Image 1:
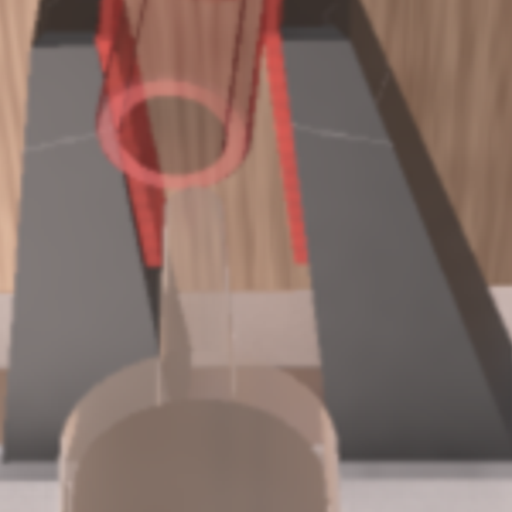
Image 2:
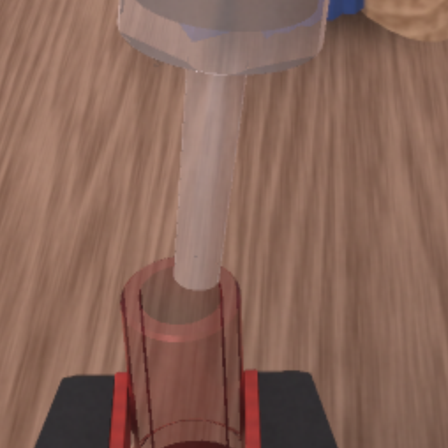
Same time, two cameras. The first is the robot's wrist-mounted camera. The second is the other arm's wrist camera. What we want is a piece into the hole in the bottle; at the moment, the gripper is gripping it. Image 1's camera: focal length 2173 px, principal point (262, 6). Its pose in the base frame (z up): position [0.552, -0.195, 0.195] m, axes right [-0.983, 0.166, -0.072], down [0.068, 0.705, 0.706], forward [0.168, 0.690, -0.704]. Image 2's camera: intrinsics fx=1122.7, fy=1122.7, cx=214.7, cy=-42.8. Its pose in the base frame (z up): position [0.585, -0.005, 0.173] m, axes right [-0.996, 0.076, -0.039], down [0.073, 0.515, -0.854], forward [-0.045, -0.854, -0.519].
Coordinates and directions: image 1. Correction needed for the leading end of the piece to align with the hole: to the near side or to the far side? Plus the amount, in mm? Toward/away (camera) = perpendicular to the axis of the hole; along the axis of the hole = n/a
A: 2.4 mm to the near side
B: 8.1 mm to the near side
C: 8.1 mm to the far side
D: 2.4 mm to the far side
A

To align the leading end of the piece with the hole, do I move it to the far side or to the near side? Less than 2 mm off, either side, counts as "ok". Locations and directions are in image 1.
Near side

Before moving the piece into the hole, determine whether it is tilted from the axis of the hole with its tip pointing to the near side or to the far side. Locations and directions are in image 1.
Far side

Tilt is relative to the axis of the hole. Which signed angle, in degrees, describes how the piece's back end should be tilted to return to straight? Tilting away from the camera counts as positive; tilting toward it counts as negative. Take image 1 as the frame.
+7°

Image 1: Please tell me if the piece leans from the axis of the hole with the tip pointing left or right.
Left

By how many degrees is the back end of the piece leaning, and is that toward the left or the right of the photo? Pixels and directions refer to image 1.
6°, toward the right.

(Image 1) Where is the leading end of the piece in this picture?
(194, 209)

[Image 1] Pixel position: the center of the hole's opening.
(172, 136)

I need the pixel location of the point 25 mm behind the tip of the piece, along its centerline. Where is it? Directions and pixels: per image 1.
(198, 459)

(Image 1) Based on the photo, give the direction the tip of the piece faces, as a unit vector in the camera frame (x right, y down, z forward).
[-0.04, -0.55, 0.84]

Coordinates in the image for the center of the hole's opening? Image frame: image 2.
(180, 294)

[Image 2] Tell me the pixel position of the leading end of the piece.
(196, 276)

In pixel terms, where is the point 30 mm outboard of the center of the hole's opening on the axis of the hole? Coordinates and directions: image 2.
(162, 17)

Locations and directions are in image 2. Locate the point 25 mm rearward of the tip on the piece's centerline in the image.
(221, 24)

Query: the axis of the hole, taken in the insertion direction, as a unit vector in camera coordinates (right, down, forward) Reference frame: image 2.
[0.04, 0.90, 0.43]

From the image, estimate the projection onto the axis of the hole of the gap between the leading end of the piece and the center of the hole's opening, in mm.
4.7 mm

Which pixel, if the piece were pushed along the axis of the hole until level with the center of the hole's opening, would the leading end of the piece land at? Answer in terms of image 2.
(198, 315)

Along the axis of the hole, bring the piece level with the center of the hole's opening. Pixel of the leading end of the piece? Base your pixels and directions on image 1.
(200, 164)

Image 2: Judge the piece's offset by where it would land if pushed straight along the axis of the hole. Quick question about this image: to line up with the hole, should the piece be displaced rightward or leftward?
It should be displaced leftward.

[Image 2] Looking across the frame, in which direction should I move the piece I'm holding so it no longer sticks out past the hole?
To the left.
